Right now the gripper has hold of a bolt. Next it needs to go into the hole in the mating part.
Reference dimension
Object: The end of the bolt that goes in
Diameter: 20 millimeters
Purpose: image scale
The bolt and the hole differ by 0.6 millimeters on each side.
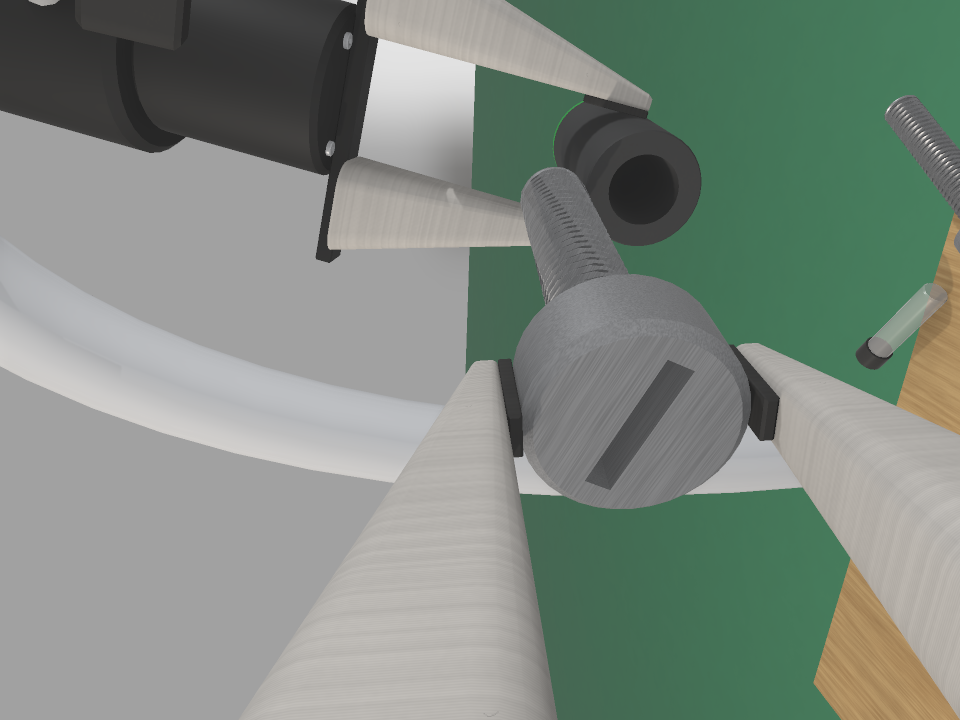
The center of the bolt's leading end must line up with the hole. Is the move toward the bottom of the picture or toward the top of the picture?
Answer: up
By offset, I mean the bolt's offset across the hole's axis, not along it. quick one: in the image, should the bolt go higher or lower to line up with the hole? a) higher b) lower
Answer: a
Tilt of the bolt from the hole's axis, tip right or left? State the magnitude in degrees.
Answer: 1° right
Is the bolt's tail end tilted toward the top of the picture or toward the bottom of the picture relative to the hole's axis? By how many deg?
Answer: 4° down
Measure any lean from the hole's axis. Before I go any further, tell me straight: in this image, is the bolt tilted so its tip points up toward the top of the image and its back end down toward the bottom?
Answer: Yes
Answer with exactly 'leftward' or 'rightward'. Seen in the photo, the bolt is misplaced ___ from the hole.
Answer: leftward
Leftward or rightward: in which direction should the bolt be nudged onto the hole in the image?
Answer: Rightward
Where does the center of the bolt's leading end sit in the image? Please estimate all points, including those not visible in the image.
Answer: [553, 198]
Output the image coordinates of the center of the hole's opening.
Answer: [643, 190]
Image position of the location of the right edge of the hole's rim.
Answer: [678, 189]
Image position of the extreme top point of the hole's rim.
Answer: [647, 154]
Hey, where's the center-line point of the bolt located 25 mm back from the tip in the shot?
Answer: [563, 227]
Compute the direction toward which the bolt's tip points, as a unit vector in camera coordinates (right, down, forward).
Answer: [-0.03, -0.51, 0.86]
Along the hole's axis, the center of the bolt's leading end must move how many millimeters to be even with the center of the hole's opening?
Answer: 0.7 mm
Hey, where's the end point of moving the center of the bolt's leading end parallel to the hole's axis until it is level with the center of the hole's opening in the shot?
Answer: [552, 197]
